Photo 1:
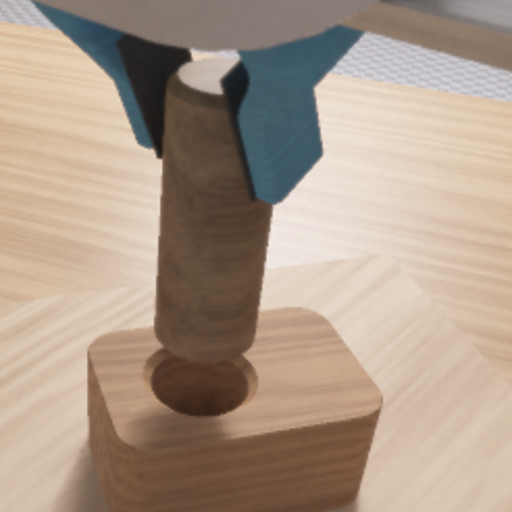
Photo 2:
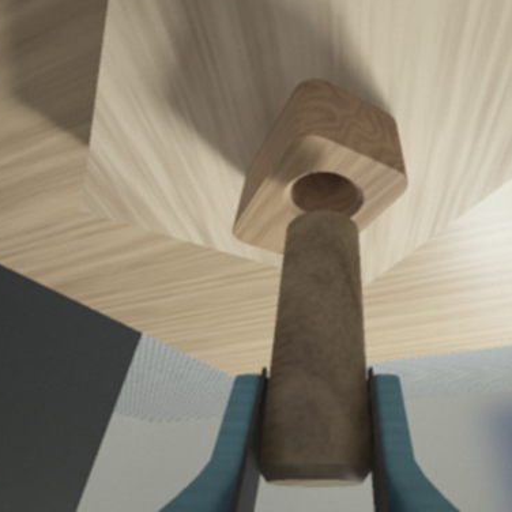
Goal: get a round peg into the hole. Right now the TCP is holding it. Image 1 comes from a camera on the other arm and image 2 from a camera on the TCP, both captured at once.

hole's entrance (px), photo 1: [200, 376]
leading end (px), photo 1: [203, 337]
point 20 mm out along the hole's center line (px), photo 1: [206, 306]
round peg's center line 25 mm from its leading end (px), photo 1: [213, 240]
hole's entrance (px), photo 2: [323, 199]
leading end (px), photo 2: [322, 228]
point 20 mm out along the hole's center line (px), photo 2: [322, 252]
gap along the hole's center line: 11.5 mm
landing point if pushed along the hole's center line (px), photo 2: [323, 199]
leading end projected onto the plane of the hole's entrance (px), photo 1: [200, 376]
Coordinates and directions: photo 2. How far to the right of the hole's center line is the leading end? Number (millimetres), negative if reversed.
0.0
